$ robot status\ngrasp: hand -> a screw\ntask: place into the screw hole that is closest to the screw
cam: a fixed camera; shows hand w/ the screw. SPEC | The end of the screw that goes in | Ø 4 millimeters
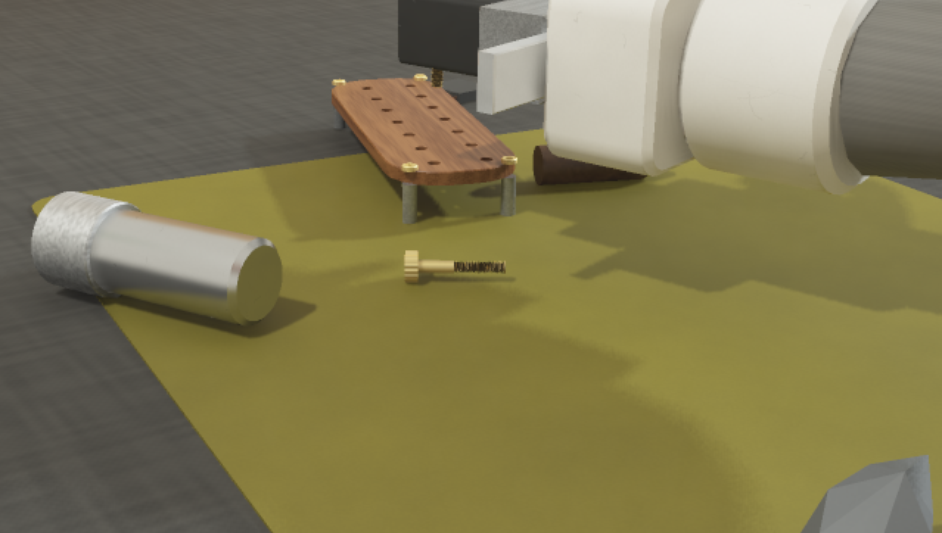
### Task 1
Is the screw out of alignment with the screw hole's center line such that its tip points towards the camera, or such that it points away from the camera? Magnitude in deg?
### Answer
Can't tell exactly from this view: somewhere between 20° towards and 10° away. A closer look or another angle would help.
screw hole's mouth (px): (434, 163)
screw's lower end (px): (436, 86)
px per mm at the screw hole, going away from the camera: 0.9
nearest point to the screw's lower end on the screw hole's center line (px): (434, 86)
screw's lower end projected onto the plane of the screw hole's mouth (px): (436, 163)
